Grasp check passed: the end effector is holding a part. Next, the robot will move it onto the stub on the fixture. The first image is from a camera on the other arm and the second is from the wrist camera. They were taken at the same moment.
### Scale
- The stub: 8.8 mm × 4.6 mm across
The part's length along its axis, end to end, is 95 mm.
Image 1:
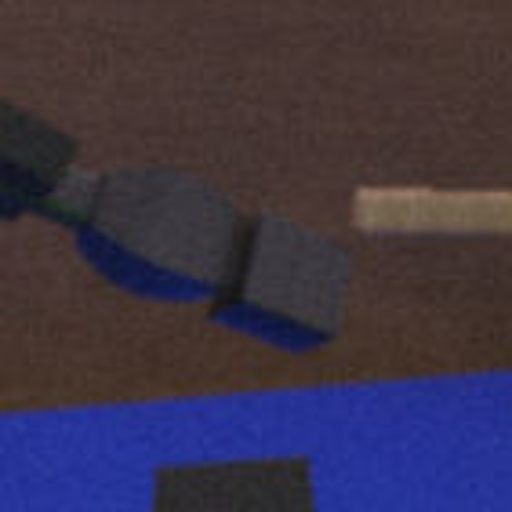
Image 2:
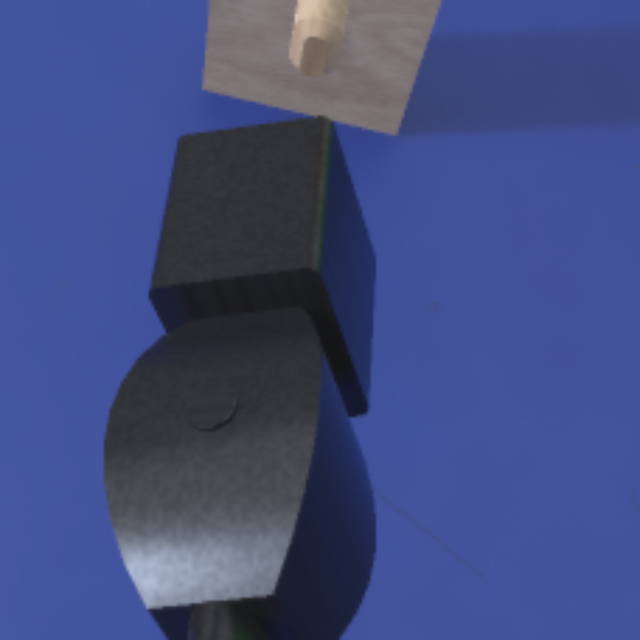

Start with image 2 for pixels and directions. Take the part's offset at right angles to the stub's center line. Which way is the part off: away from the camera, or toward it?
away
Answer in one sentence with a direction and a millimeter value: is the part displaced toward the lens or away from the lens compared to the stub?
It is displaced 18.7 mm away from the lens.
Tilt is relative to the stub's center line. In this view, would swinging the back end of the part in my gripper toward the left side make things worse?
No
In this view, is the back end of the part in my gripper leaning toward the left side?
No
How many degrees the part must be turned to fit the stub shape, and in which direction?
24.3° clockwise
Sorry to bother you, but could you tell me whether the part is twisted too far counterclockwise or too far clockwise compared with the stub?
Counterclockwise
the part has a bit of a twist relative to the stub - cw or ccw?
ccw
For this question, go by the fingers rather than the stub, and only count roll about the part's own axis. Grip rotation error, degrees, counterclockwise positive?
+3.4°
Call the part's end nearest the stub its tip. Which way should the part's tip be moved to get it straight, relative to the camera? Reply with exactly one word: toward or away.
toward
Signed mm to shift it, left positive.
-0.8 mm
